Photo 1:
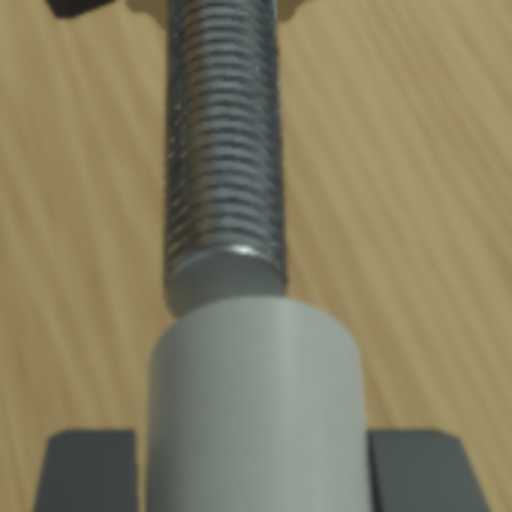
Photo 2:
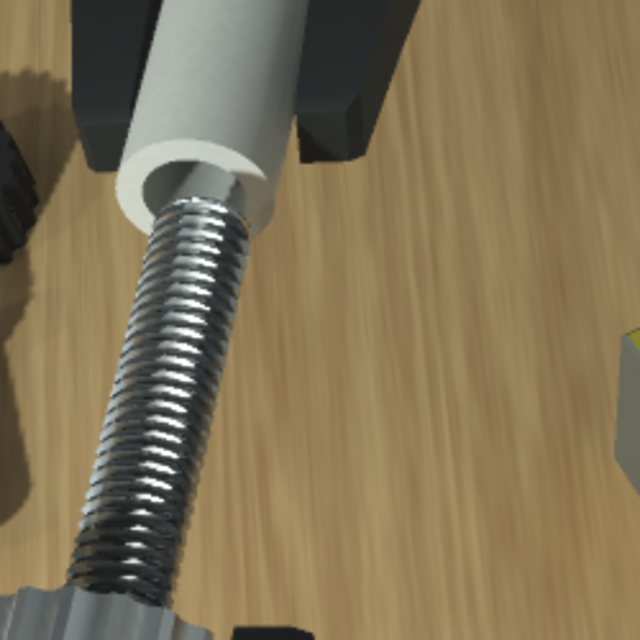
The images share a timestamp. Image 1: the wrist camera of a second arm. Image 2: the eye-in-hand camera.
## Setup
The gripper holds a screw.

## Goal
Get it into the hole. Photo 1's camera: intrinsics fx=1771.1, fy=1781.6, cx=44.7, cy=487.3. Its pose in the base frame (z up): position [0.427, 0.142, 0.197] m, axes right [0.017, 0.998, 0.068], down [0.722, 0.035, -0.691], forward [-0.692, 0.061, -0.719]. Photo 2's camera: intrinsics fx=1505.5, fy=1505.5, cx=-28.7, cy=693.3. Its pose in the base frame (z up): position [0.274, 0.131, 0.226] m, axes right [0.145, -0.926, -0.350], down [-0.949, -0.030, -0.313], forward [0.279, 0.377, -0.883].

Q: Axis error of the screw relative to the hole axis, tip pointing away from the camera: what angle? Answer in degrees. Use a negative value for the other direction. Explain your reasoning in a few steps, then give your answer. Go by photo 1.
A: Tip at (225, 296)
20 mm back along its center line: (222, 83)
If it were straight, that would be at (222, 83)
The difference has a component of 0.0 px closer to the camera
At about 11.63 px/mm, that's 0.0 / 11.63 = 0.0 mm
Its tail end leans asin(0.0 / 20) = 0° that way
So: 0
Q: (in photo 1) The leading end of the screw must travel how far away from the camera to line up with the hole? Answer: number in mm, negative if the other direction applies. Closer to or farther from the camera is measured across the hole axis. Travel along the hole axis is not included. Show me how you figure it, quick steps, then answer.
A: Photo 1: tip at (225, 296), hole at (253, 370)
Photo 2: tip at (203, 228), hole at (194, 197)
Let g be the gap along the axis, d the offset away from photo 1's camera, and s the offset to the right in photo 1
s ≈ -1.6 mm
In photo 1 it looks 4.6 mm out along the axis: 0.75 g - 0.66 d - 0.01 s = 4.6
In photo 2 it looks 2.1 mm out along the axis: 0.76 g + 0.63 d + 0.13 s = 2.1
Solving: g = 4.5 mm, d = -1.8 mm
So: +1.8
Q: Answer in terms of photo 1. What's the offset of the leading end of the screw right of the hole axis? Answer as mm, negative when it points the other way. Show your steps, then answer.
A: Tip at (225, 296), hole at (253, 370)
Gap along the axis ≈ 4.5 mm
Pushed straight in, it lands at (226, 351)
Its miss has a component of 27.3 px left
Scale that way ≈ 16.7 px/mm
Offset = 27.3 / 16.7 = 1.6 mm
So: -1.6
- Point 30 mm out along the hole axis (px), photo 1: (245, 51)
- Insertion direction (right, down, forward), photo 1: [-0.05, 0.79, -0.61]
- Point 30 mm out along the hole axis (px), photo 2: (117, 520)
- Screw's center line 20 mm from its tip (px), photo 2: (152, 446)
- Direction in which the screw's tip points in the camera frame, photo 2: [0.24, -0.90, 0.35]
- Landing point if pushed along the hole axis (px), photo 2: (214, 183)
